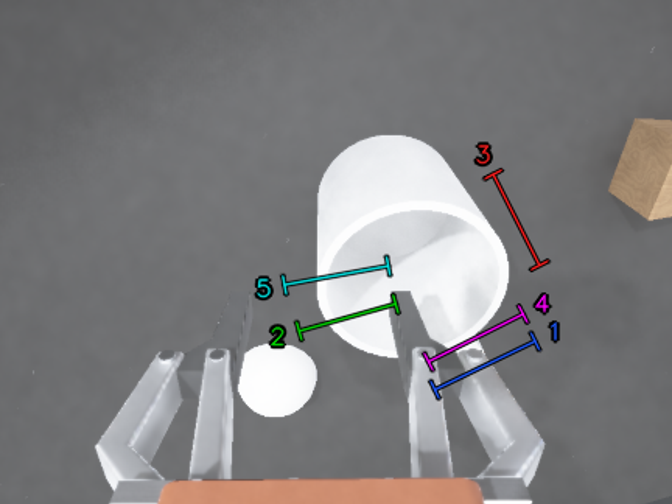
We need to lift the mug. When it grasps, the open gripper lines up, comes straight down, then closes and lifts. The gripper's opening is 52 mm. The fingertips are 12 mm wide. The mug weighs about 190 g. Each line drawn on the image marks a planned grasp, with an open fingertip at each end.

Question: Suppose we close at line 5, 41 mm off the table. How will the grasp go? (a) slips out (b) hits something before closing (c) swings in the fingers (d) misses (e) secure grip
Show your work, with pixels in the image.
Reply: Open fingertips: (284, 284) and (388, 265)
Way in: clear.
The fingers overlap it by 38 mm from their tips.
Width at the pads: 10 mm
Once gripped, the pads press on it about 10° from head-on.
Weight: about 190 g
Center of mass: (401, 240), 36 mm horizontally from the middle of where it's gripped
The pads can hold that.
Answer: e
